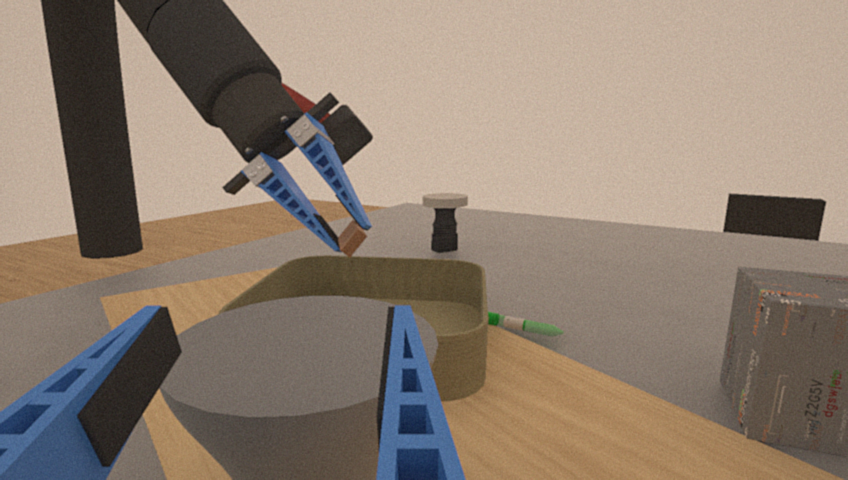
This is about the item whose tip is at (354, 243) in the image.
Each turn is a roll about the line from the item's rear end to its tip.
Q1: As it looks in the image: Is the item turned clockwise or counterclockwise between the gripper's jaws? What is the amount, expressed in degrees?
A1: 9° counterclockwise
